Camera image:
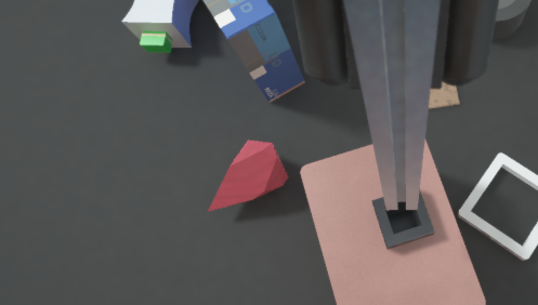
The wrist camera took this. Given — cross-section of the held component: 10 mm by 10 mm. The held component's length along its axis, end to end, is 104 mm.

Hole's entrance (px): (403, 215)
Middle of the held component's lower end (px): (401, 195)
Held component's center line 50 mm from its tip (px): (399, 131)
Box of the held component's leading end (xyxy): [386, 180, 417, 210]
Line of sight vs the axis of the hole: 12°
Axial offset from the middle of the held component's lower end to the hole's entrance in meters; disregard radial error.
Can't tell exactly from nearly end-on: about 0.0180 to 0.0350 m. A look from the side would help.
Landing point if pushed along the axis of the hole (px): (401, 210)
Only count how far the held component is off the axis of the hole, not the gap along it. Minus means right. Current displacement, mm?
0.7 mm
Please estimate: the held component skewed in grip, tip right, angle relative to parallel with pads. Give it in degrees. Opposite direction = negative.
1
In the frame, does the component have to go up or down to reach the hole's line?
It has to go down in the frame.
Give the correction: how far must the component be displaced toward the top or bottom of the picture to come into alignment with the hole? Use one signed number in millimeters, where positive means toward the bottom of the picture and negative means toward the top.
+2.2 mm
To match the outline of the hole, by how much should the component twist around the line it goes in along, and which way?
Anticlockwise, 18°.
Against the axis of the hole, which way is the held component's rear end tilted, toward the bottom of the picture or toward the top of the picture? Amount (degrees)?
Up, 1°
